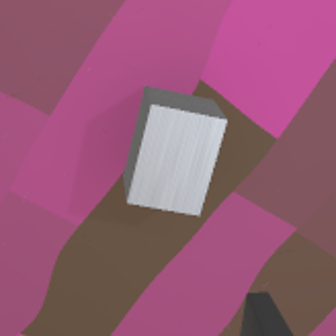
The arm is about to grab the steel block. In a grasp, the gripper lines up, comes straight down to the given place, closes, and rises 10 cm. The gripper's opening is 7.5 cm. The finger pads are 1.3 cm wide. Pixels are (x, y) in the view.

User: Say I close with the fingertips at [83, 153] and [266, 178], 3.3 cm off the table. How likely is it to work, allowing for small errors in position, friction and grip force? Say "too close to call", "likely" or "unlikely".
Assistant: unlikely
